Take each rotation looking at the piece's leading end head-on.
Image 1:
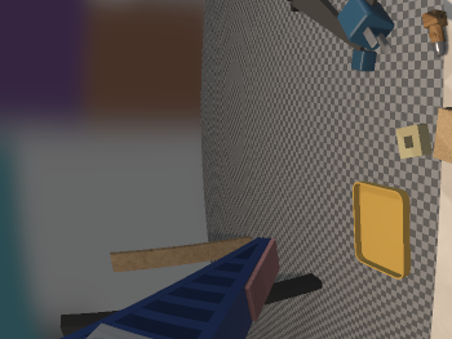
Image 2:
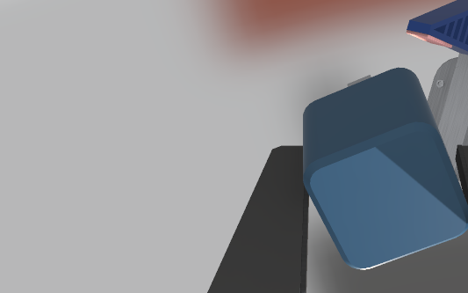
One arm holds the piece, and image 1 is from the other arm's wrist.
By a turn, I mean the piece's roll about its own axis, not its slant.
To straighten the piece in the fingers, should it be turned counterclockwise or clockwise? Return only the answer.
counterclockwise
